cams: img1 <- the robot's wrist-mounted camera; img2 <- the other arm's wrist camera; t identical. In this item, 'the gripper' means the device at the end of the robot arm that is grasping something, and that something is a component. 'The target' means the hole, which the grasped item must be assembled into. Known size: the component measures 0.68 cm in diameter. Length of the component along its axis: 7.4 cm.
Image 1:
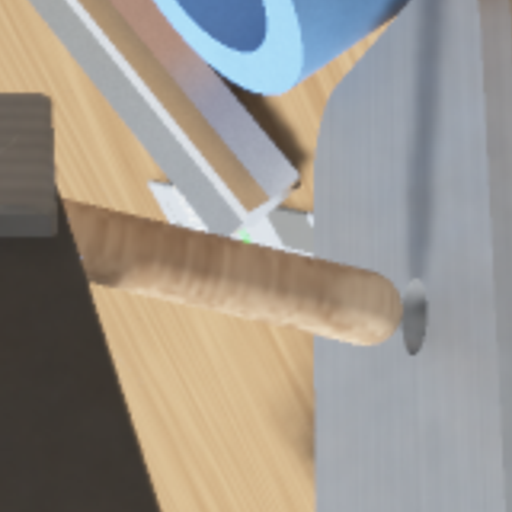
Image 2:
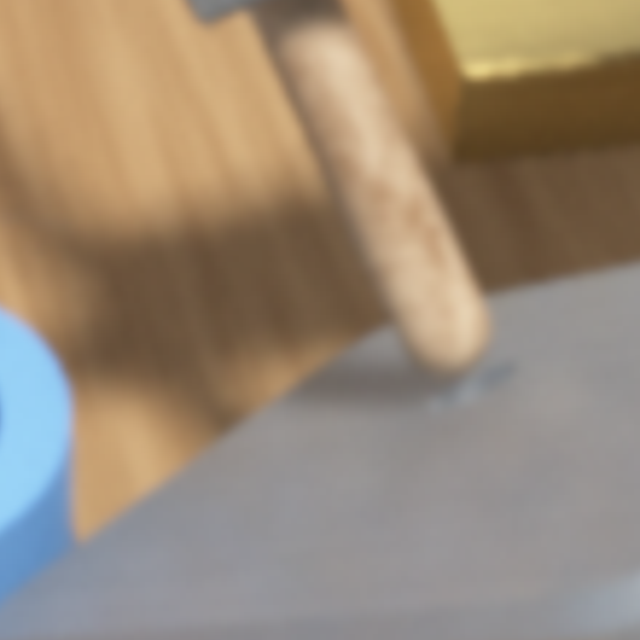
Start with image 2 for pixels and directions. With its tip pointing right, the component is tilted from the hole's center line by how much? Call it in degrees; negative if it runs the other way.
-2

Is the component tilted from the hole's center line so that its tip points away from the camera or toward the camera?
toward
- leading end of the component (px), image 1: (398,315)
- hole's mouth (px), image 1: (414,316)
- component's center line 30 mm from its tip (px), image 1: (85,242)
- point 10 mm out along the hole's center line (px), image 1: (306,306)
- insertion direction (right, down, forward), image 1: [0.99, 0.10, 0.03]
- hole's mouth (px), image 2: (472,387)
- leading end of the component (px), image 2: (463,370)
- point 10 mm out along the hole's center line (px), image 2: (412,270)
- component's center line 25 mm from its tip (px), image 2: (322,65)
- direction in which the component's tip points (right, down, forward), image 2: [0.43, 0.90, 0.04]
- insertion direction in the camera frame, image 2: [0.47, 0.86, 0.19]
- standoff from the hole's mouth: 1.5 mm
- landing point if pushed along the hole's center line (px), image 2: (472,387)
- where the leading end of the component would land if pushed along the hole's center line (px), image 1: (414,316)
